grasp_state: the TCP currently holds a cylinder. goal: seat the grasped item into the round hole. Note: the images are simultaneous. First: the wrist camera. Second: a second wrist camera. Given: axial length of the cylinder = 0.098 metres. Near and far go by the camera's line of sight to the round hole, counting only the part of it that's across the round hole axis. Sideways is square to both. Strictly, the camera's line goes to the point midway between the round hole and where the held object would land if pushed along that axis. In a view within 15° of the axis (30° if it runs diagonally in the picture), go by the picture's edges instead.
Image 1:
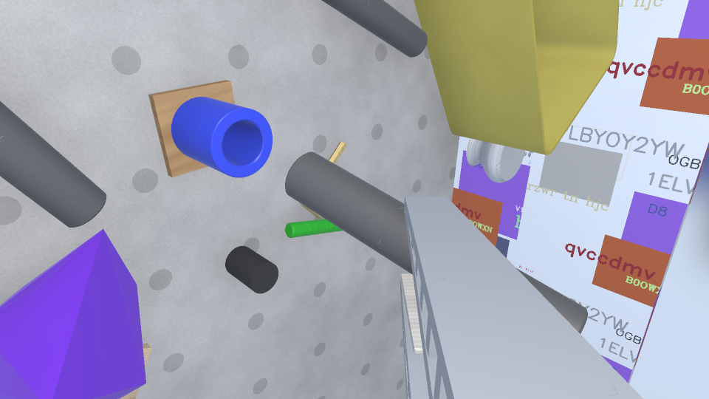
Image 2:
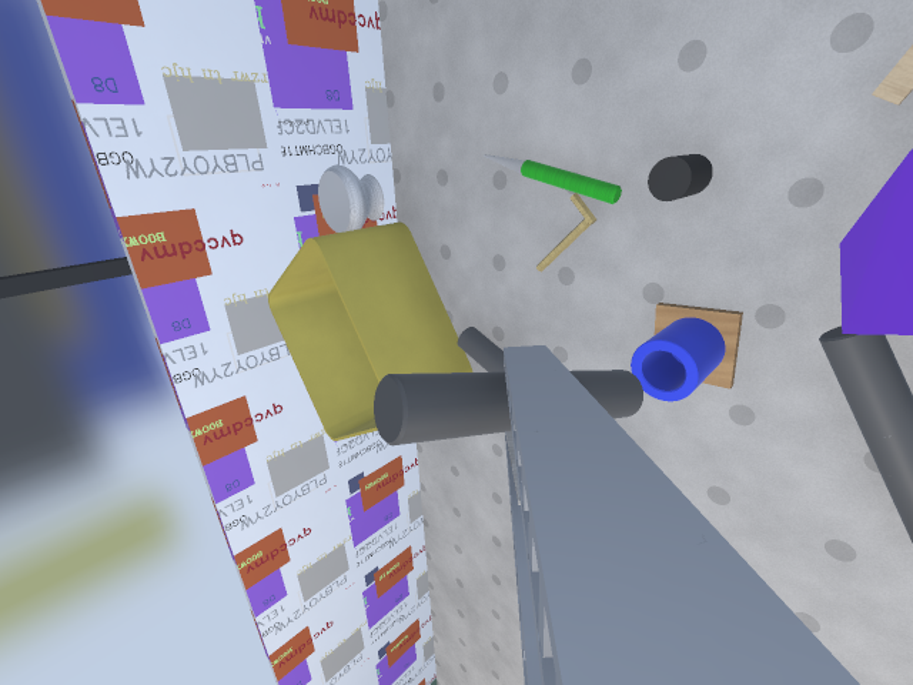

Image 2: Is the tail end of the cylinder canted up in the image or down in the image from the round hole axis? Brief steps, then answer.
Tip at (623, 393)
50 mm back along its center line: (526, 400)
If it were straight, that would be at (546, 456)
The difference has a component of 55.2 px up in the image
At about 3.34 px/mm, that's 55.2 / 3.34 = 16.5 mm
Its tail end leans asin(16.5 / 50) = 19° that way, so its tip points down in the image
=> up
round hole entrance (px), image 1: (243, 143)
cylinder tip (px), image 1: (300, 173)
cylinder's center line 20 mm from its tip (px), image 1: (345, 200)
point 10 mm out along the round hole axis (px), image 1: (258, 149)
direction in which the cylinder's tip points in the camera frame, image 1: [-0.80, -0.48, 0.36]
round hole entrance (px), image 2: (662, 371)
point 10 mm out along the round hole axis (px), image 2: (652, 379)
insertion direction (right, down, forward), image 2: [0.71, -0.32, 0.63]
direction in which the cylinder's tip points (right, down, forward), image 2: [0.82, 0.02, 0.58]
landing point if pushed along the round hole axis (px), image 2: (660, 362)
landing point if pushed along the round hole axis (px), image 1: (247, 152)
